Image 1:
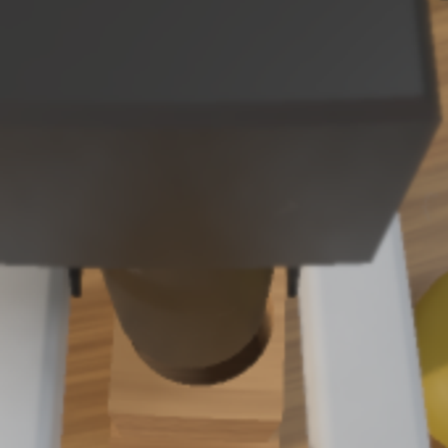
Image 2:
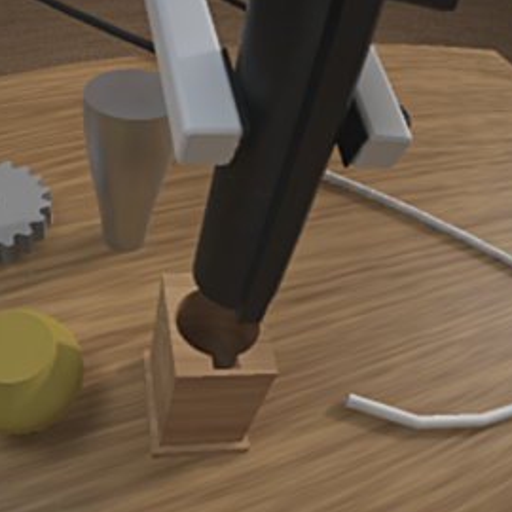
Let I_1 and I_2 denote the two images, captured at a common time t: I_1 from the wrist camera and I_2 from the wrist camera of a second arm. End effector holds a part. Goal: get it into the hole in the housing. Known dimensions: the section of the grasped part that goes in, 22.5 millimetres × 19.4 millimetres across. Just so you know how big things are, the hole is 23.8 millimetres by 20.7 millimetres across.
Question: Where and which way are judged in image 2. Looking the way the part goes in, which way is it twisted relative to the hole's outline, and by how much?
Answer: Counterclockwise, 3°
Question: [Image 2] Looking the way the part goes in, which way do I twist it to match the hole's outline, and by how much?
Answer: Clockwise, 3°
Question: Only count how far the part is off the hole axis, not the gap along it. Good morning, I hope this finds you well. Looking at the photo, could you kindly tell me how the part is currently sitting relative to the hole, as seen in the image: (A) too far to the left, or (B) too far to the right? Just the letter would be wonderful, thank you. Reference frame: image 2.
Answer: B
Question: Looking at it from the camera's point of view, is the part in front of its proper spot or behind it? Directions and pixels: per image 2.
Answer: behind
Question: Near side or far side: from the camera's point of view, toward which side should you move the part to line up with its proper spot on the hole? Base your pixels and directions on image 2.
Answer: Near side
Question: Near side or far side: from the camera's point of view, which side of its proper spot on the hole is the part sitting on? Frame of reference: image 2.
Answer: Far side
